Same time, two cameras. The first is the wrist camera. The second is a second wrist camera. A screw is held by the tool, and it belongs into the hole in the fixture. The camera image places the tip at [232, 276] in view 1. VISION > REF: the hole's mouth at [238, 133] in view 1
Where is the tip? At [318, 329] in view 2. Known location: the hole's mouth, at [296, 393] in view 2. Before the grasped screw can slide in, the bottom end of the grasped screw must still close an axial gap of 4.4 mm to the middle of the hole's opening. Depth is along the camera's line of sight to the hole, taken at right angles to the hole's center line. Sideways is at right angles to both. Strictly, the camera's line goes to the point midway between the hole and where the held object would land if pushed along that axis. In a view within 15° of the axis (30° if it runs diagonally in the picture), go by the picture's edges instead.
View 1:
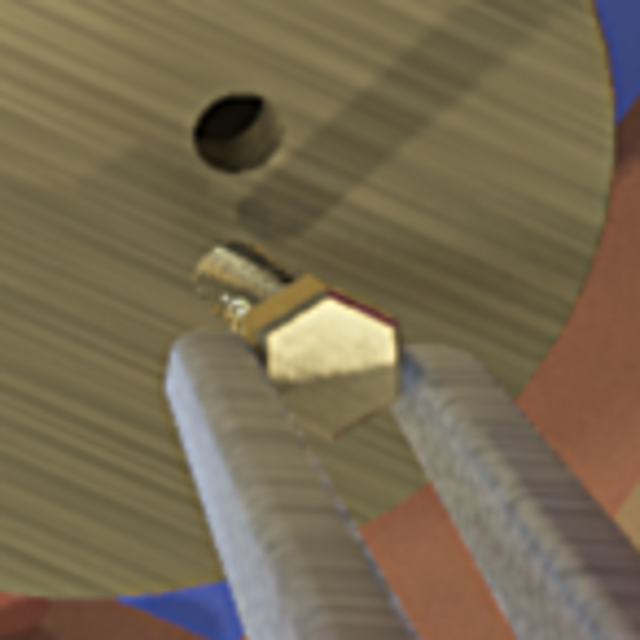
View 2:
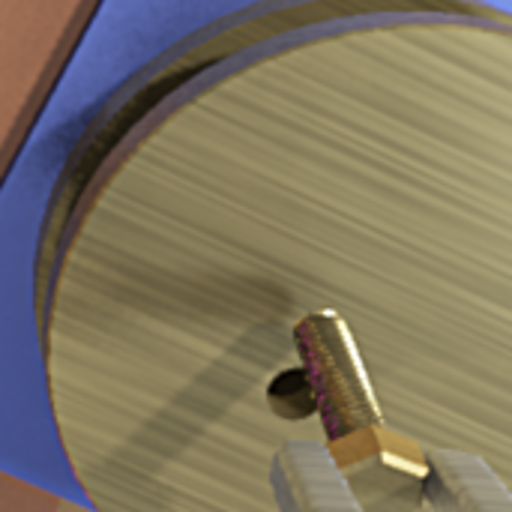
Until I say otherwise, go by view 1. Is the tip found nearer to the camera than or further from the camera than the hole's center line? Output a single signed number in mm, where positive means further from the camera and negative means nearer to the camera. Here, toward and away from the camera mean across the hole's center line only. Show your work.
View 1: tip at [232, 276], hole at [238, 133]
View 2: tip at [318, 329], hole at [296, 393]
Let g be the gap along the axis, d the offset away from view 1's camera, and s the offset to the right in view 1
s ≈ -5.8 mm
In view 1 it looks 9.6 mm out along the axis: 0.47 g + 0.88 d + 0.03 s = 9.6
In view 2 it looks -5.5 mm out along the axis: 0.51 g - 0.86 d + 0.04 s = -5.5
Solving: g = 4.4 mm, d = 8.7 mm
=> 8.7
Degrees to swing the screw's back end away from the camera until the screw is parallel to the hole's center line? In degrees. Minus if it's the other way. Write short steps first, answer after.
If it were straight, the screw would be seen about 31° from end-on
It's seen about 19° from end-on
Its back end leans 31 - 19 = 12° nearer to the camera, so its tip points further from the camera
=> 12
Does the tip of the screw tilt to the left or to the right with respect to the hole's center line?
left
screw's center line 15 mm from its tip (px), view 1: [286, 325]
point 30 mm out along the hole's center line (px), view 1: [351, 318]
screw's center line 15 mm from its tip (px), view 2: [351, 420]
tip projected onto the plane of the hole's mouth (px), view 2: [309, 313]
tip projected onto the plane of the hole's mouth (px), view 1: [219, 251]
